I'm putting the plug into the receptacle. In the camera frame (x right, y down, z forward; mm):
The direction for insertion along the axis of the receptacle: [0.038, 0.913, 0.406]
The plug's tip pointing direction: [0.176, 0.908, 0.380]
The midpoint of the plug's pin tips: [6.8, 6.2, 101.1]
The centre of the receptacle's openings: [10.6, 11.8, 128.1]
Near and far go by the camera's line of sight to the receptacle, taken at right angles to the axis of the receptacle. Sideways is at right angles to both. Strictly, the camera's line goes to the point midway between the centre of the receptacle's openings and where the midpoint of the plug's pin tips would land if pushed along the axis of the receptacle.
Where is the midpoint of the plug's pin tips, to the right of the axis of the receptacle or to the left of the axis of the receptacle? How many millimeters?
Left, 1.7 mm
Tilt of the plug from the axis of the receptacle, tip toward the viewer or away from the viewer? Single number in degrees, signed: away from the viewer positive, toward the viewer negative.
-1
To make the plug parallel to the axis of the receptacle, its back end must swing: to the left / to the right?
Right
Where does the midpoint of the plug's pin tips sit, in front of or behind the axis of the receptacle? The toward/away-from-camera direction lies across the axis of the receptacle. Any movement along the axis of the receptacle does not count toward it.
In front
